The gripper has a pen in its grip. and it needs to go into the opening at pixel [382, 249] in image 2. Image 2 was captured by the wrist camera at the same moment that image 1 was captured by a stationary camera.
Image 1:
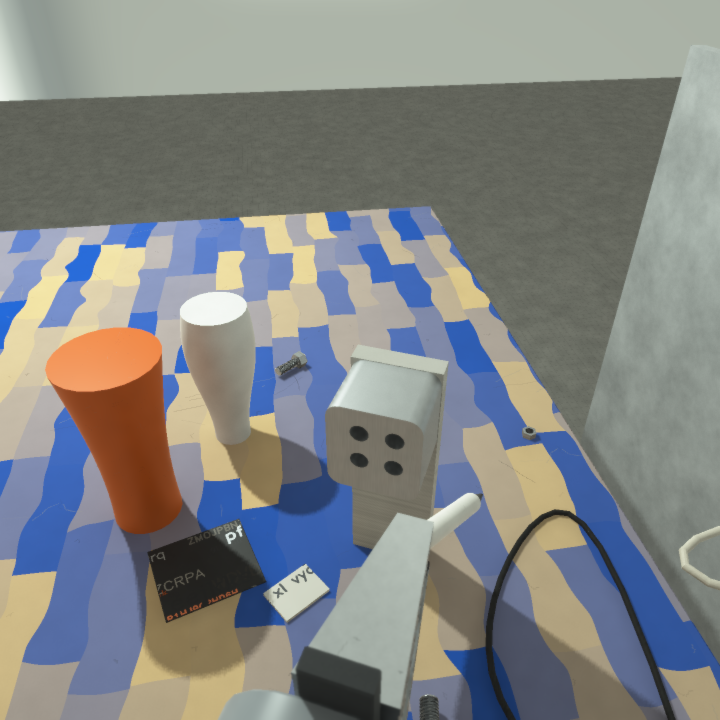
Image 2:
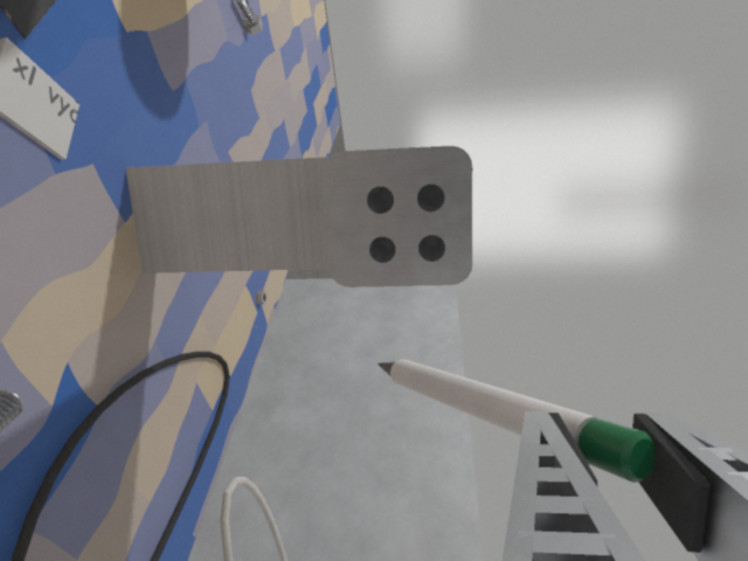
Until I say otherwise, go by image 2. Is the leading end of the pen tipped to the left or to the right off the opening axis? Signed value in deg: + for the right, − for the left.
-25.3
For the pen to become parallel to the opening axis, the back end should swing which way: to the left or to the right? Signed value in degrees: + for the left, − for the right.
25.3
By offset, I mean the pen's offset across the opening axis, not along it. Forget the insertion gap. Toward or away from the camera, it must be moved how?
Toward the camera
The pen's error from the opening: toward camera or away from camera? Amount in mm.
Away from camera, 41.5 mm.
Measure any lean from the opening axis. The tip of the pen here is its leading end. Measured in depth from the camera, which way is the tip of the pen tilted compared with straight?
Away from the camera
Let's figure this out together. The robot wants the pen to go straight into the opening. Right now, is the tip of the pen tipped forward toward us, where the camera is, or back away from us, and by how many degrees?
Back away from us, 22.9 degrees.
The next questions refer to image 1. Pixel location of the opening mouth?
(393, 468)
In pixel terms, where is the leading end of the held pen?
(482, 494)
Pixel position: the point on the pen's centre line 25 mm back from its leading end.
(466, 506)
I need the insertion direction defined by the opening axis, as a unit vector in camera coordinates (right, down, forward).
[0.31, -0.55, 0.77]
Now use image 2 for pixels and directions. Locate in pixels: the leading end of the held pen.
(378, 364)
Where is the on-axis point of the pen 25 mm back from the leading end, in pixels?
(412, 375)
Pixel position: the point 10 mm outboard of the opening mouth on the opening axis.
(379, 254)
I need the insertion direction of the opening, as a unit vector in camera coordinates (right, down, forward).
[0.10, -0.22, 0.97]
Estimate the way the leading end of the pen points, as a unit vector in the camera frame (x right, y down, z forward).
[-0.42, 0.01, 0.91]
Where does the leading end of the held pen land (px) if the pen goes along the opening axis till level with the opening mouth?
(378, 363)
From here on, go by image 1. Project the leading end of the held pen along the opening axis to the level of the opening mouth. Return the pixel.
(482, 494)
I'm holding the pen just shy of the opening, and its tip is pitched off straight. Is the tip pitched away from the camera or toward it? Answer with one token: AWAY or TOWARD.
AWAY
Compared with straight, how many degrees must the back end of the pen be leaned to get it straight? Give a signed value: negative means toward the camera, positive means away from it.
+30.5°
